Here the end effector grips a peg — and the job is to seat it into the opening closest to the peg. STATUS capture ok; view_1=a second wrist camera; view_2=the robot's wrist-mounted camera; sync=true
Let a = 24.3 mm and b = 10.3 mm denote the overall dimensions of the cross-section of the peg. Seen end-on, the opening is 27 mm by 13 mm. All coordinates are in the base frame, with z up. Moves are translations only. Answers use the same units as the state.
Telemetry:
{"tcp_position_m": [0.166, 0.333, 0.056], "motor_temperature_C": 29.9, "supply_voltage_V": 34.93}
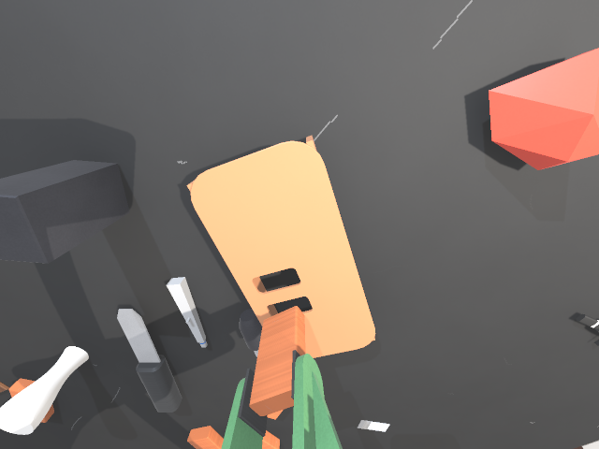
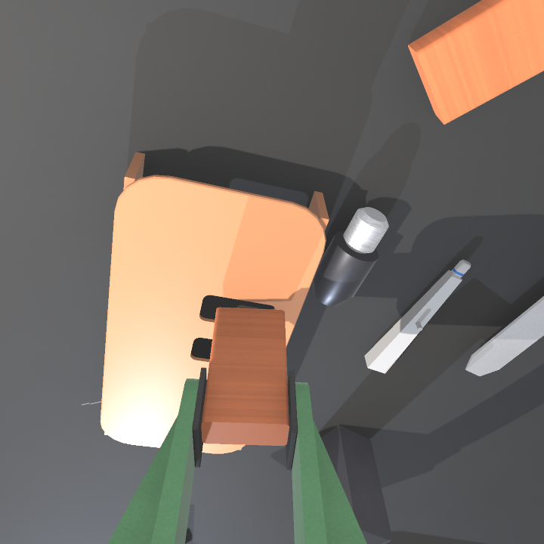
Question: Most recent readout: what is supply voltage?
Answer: 34.93 V

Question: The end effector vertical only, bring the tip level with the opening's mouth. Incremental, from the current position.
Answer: [0.000, 0.000, -0.005]
